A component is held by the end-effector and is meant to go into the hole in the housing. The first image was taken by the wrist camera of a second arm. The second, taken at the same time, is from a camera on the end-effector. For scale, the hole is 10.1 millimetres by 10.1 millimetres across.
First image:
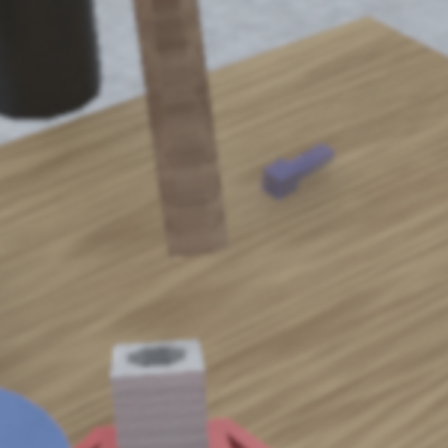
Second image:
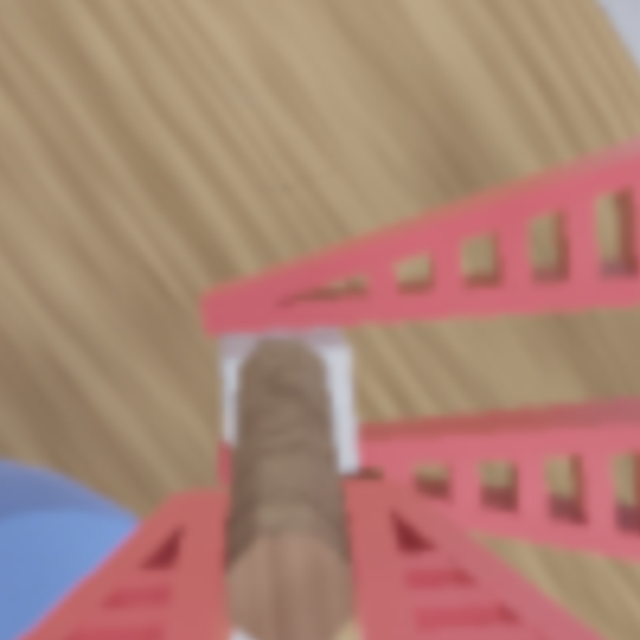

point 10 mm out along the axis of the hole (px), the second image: [294, 437]

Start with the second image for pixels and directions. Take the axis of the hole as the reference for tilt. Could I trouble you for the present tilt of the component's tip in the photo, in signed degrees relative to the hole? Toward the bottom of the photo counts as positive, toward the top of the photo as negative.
-4°
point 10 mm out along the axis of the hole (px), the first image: [152, 297]

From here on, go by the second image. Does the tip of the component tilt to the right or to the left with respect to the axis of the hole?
right

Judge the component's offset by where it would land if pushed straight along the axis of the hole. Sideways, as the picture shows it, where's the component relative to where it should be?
Too far left

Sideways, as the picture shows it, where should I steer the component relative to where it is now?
Further right
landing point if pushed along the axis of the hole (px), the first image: [204, 350]

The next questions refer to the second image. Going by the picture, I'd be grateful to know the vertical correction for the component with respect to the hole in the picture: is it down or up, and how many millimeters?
Down, 7.9 mm
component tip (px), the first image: [198, 249]
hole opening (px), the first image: [156, 355]
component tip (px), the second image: [283, 382]
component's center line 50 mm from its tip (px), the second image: [289, 561]
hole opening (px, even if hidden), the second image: [290, 416]
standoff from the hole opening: 17.2 mm
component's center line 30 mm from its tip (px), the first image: [172, 57]
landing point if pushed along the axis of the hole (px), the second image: [276, 350]
